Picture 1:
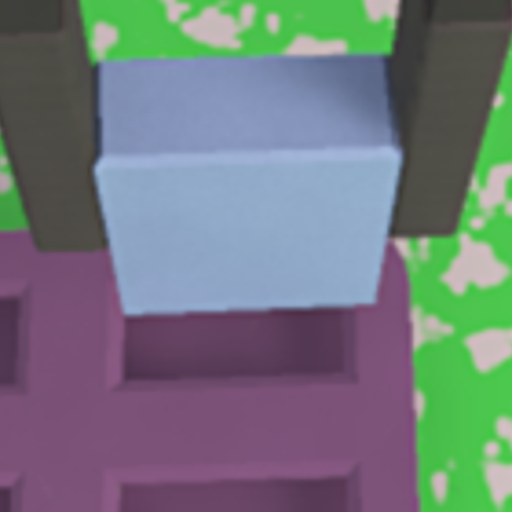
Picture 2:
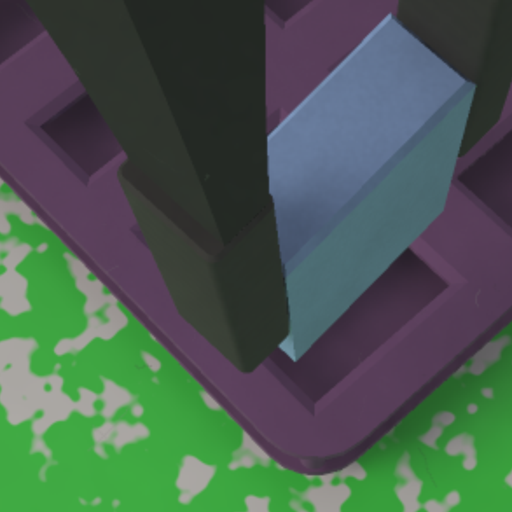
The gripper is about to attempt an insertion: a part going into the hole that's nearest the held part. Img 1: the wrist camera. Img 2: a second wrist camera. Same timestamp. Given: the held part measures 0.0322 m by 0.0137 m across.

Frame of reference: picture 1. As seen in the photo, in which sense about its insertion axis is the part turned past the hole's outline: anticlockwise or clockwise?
anticlockwise

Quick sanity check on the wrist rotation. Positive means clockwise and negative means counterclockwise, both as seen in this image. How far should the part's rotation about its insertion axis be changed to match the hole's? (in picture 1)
3°

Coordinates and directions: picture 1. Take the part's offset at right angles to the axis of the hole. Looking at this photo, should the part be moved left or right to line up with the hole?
It should be moved left.

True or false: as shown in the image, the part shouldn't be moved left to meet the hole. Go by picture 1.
False

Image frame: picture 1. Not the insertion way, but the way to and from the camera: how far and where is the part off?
2.1 mm too close to the camera

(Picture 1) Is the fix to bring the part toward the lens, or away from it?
Away from the lens, 2.1 mm.

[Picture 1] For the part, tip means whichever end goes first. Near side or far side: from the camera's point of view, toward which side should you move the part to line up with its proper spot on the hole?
Far side

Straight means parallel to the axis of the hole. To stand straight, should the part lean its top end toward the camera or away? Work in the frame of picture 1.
toward

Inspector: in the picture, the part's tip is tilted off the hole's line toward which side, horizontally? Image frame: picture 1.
Left
